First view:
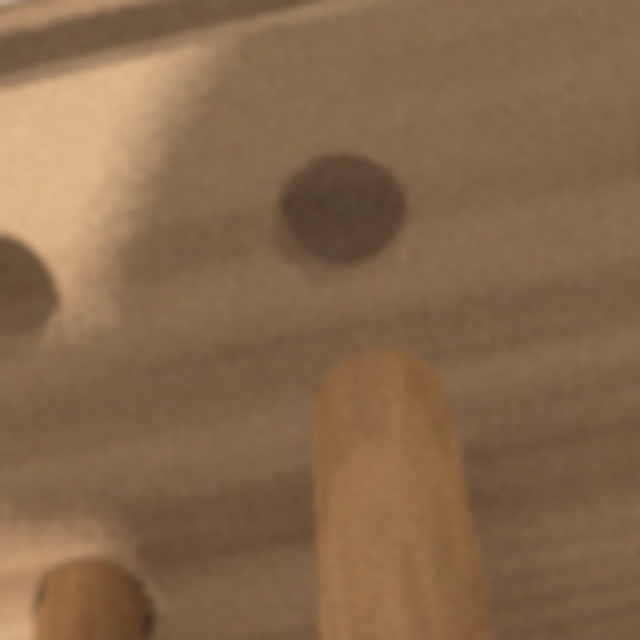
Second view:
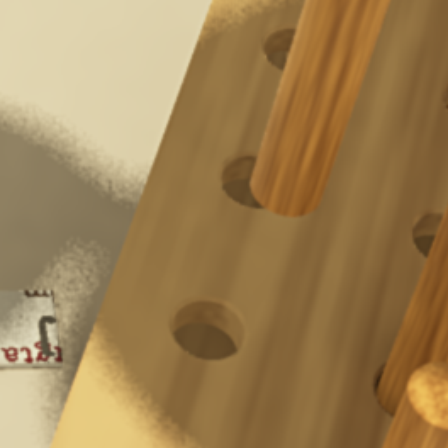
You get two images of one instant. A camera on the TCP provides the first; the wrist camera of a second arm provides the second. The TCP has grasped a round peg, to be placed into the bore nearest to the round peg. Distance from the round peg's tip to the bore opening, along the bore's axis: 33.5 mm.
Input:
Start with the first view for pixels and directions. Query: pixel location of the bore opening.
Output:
(344, 222)
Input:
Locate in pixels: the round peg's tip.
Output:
(382, 415)
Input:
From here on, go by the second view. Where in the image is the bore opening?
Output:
(209, 327)
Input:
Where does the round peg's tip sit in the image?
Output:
(286, 189)
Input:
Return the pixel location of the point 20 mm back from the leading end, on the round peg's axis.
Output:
(317, 92)
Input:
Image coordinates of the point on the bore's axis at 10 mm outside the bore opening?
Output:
(219, 287)
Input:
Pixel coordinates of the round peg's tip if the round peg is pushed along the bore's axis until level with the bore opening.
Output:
(244, 329)
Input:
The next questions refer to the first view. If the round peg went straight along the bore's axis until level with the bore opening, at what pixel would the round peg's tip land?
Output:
(374, 277)
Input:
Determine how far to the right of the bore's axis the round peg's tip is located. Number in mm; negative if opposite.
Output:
2.5
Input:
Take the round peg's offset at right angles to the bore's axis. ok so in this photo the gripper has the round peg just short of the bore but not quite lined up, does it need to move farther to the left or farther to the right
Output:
farther to the left
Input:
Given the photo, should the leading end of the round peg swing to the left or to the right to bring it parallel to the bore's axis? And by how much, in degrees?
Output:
1° right
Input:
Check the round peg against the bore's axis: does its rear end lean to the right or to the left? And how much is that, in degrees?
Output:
1° right
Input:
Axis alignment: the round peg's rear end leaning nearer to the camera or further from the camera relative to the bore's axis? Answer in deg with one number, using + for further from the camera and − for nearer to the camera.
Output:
1
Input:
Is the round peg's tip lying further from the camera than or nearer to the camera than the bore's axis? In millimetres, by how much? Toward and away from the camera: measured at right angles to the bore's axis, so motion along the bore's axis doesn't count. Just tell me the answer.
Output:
4.9 mm further
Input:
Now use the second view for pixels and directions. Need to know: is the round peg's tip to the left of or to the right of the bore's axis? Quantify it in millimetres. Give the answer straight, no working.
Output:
5.3 mm right
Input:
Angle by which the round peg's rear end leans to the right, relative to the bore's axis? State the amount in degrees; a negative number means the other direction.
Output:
1
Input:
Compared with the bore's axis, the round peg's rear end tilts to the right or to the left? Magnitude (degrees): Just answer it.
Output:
1° right
